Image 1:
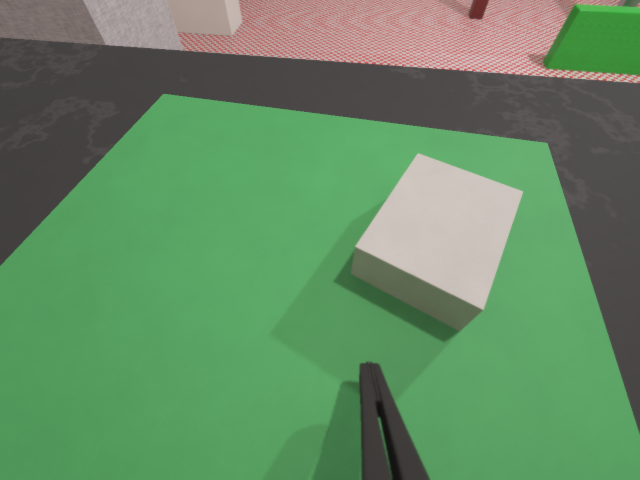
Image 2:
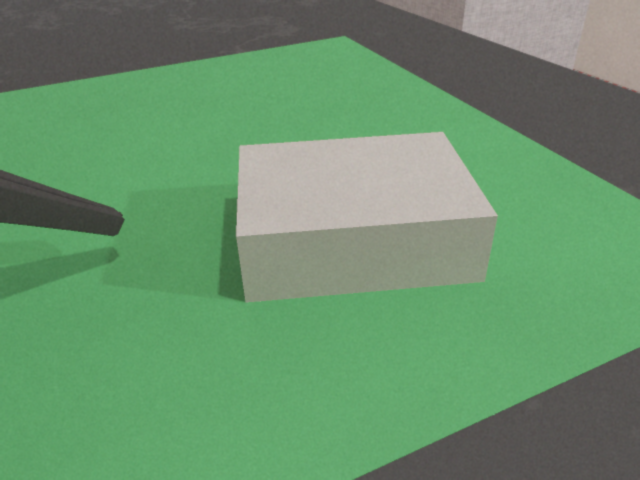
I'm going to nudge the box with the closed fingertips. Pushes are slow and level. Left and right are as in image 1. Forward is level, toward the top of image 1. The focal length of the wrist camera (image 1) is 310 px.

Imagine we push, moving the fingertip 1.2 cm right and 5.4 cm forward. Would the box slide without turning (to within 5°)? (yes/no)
no
